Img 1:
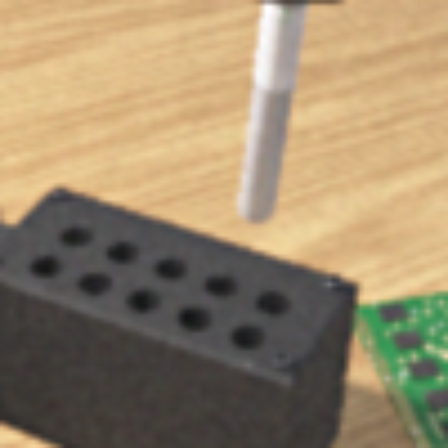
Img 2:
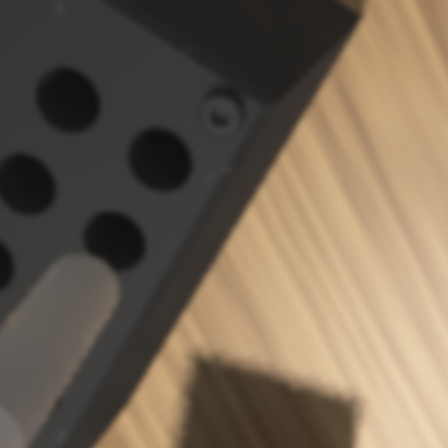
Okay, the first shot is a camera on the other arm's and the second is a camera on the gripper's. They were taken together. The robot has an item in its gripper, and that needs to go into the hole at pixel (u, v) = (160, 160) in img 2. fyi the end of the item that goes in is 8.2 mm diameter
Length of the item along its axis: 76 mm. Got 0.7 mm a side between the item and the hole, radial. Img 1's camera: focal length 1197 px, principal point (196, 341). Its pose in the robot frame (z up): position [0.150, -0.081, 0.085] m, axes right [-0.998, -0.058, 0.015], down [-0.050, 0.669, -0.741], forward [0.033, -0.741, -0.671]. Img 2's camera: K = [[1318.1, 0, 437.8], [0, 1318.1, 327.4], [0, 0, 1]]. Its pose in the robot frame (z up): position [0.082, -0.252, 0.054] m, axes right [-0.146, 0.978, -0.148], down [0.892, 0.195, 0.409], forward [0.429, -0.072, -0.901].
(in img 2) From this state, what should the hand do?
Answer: Swing the item's back end 8 degrees left and 2 degrees down in the image, pivoting on its tip. Shift the item 7 mm left and 1 mm up in the image. Then slide it straight in.
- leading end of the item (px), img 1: (256, 212)
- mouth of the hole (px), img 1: (248, 337)
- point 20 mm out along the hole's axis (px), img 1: (251, 276)
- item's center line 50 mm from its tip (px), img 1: (283, 27)
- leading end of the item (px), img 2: (84, 285)
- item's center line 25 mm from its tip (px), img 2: (18, 378)
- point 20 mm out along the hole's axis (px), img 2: (107, 206)
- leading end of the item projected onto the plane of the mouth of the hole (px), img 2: (204, 168)
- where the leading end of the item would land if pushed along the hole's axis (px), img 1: (247, 354)
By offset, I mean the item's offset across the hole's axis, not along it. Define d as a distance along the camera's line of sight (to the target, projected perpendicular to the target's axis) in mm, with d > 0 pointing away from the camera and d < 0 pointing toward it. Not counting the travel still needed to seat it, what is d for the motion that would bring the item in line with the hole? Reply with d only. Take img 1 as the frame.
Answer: 7
